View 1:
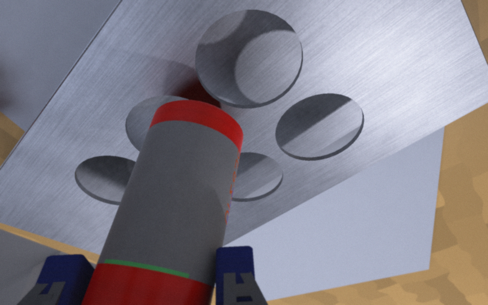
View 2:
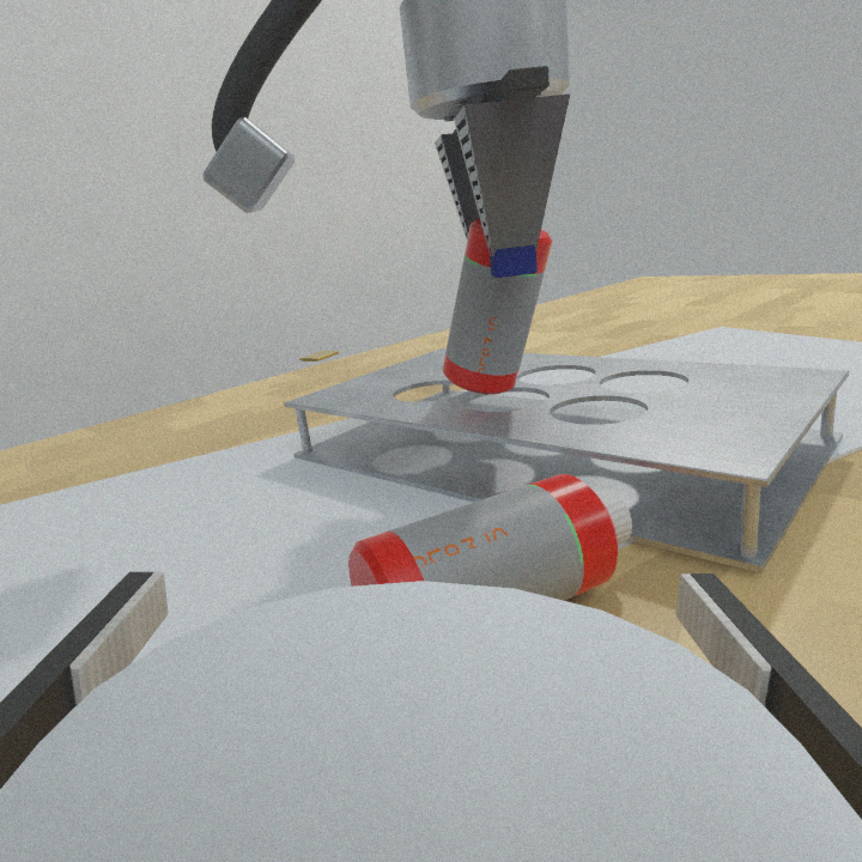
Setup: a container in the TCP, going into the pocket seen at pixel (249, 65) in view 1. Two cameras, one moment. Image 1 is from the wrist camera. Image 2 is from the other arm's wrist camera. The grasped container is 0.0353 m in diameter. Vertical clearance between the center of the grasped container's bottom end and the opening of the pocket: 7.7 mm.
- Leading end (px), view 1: [200, 125]
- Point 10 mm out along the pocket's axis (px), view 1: [251, 80]
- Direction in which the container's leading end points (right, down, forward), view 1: [0.16, -0.85, 0.49]
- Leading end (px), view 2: [478, 379]
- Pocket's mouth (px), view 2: [431, 390]
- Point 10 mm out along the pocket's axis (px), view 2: [428, 371]
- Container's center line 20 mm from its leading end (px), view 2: [487, 340]
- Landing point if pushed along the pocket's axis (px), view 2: [479, 394]
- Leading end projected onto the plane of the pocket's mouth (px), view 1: [201, 113]
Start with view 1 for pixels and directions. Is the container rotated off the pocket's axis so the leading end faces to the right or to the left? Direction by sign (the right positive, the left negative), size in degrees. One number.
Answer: 12
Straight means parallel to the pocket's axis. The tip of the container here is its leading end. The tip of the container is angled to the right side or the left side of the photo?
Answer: It is angled to the right side.
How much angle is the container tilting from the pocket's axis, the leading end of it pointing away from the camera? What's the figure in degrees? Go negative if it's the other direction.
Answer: -16
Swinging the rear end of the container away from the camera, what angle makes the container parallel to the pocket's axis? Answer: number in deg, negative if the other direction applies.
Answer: -16
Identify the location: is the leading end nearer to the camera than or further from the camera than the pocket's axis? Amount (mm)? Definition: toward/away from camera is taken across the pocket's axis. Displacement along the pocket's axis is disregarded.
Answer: Further, 22 mm
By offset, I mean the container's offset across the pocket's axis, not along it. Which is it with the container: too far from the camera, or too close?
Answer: Too far from the camera, 22 mm.
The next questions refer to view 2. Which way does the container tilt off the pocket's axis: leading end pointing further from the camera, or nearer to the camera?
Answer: Further
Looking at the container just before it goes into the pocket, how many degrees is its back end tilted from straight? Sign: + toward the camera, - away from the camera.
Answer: +11°
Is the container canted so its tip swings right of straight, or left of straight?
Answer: Left
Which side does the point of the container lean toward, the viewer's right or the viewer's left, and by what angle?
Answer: The viewer's left, 16°
